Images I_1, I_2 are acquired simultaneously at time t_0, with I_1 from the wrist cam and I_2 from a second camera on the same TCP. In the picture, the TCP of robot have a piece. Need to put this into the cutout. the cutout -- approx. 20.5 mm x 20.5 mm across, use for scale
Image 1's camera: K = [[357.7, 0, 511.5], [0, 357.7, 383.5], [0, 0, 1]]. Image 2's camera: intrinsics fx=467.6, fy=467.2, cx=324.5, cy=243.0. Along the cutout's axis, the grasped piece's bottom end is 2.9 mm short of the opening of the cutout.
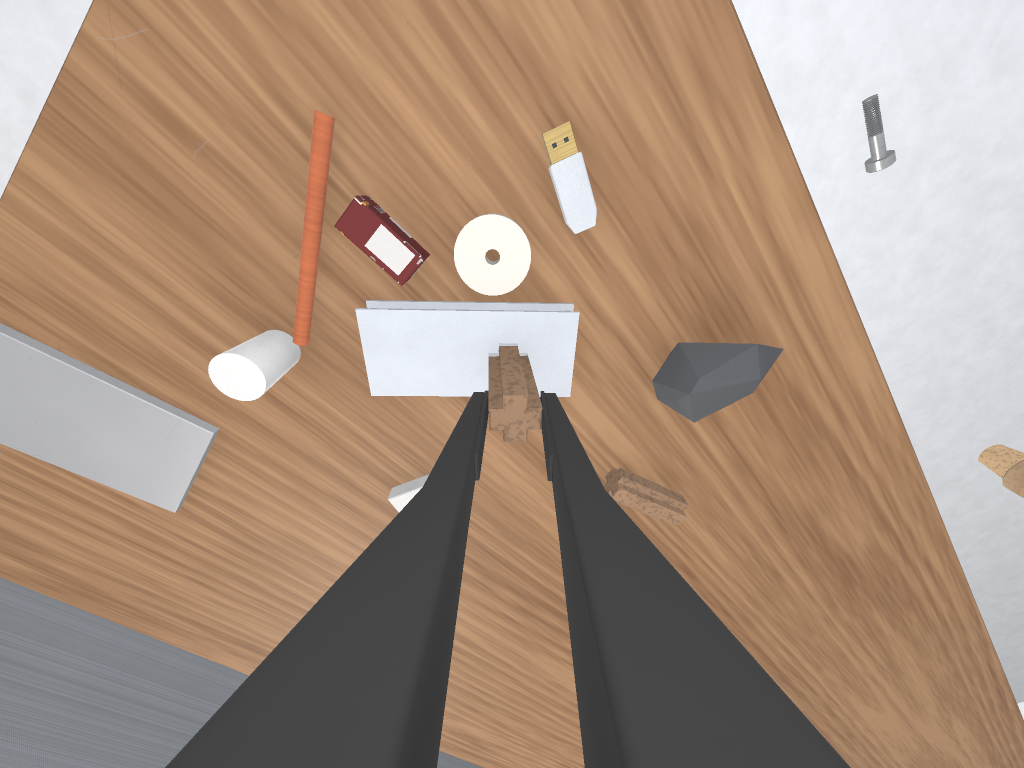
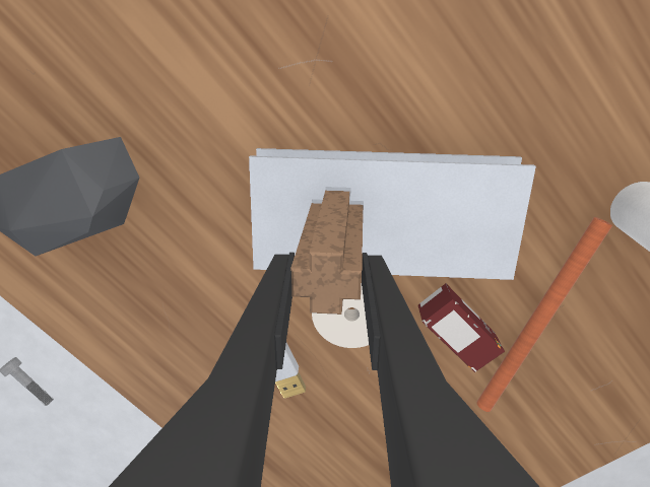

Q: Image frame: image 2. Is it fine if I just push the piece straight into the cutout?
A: No. Tilt the piece's tail end 2.5° toward the viewer, pivoting on its tip. Then guide it straight in.
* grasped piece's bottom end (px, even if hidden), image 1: (508, 364)
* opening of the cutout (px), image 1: (508, 361)
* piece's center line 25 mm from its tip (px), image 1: (511, 385)
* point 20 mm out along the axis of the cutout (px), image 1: (508, 379)
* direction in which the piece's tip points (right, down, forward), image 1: [-0.06, -0.43, 0.90]
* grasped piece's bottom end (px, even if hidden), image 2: (337, 214)
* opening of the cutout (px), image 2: (337, 212)
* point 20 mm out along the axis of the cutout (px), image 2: (336, 229)
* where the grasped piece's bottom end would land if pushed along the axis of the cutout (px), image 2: (337, 212)
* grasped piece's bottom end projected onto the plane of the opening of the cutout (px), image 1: (508, 361)

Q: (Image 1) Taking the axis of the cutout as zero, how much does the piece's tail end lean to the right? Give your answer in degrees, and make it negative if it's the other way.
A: +2.2
